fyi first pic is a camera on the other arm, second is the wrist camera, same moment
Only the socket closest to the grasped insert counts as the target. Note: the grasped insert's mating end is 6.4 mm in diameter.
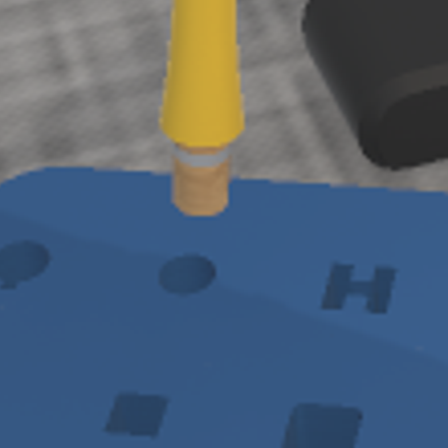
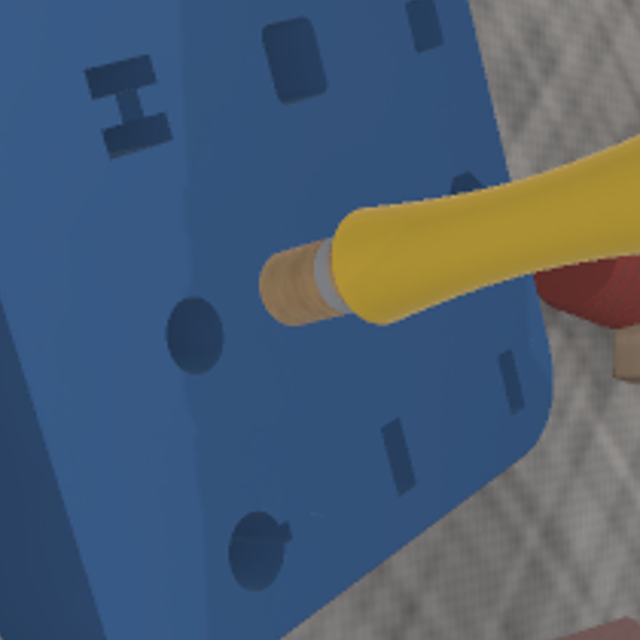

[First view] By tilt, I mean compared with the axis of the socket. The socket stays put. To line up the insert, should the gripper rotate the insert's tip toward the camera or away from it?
Rotate the tip 2.2° away from the camera.
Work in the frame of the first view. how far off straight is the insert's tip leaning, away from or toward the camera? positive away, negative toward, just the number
-2.2°
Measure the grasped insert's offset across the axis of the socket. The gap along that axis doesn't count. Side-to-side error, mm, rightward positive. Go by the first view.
3.1 mm
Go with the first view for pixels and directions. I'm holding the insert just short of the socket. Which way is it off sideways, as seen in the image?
Right.
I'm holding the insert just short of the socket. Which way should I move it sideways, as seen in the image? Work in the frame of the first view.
Left.
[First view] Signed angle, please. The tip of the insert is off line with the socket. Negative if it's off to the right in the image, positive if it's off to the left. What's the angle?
8.3°
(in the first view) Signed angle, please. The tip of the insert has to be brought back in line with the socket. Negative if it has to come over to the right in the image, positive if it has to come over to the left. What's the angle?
-8.3°
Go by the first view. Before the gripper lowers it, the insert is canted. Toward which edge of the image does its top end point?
Right
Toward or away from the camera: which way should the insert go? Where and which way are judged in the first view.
Away from the camera
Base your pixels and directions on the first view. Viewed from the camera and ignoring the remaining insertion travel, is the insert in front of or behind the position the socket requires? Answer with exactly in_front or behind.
in_front
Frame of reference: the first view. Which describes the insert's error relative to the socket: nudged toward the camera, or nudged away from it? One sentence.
It's nudged toward the camera.
